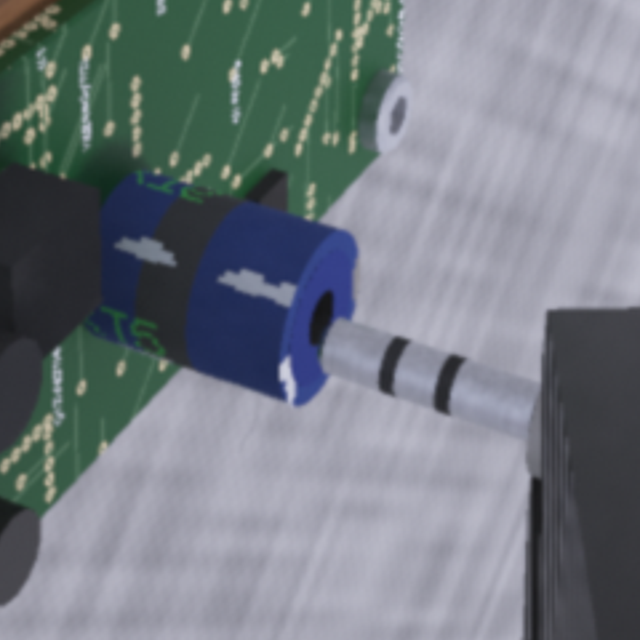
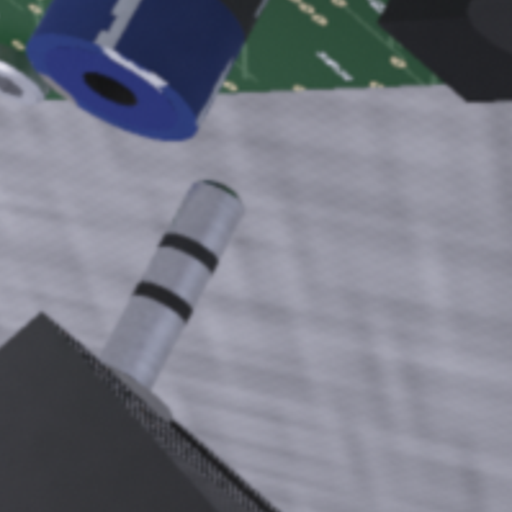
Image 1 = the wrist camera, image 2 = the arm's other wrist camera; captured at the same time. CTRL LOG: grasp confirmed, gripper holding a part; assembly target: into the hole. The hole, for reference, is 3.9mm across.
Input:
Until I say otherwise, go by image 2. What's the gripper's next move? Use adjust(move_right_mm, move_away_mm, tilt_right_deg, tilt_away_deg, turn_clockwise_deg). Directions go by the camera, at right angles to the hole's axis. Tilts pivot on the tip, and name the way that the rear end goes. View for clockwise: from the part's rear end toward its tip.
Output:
adjust(-8.9, 4.7, 0, 0, 0)
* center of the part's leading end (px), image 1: (326, 343)
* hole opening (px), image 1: (321, 318)
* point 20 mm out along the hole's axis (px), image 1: (618, 415)
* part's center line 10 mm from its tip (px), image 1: (482, 395)
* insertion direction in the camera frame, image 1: [-0.84, -0.20, 0.51]
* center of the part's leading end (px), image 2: (221, 191)
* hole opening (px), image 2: (110, 88)
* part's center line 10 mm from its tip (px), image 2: (147, 330)
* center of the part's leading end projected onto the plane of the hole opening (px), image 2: (253, 132)
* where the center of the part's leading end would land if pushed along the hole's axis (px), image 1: (261, 321)
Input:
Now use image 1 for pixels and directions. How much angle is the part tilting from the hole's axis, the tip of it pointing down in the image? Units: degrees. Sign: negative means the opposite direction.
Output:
0
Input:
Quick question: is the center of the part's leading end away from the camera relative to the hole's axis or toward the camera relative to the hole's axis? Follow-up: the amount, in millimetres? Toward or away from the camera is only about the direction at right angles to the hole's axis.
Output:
9.9 mm toward
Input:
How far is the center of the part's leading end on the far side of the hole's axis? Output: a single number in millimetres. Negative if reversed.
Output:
-9.9
